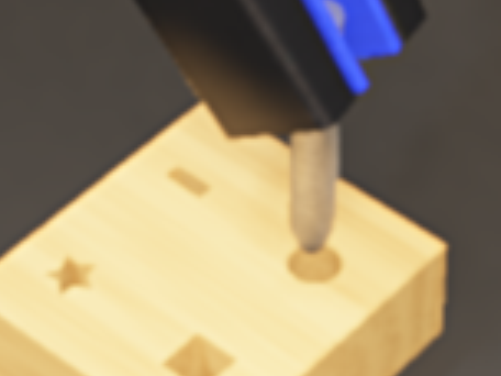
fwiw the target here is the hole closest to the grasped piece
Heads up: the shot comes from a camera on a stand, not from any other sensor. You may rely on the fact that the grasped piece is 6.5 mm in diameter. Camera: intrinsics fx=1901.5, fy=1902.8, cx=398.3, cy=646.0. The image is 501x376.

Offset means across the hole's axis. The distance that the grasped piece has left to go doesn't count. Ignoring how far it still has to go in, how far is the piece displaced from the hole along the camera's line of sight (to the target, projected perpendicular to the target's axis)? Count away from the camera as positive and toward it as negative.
+3 mm
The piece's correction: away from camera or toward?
Toward the camera.
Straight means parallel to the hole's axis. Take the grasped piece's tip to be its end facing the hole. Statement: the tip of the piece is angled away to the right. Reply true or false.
false
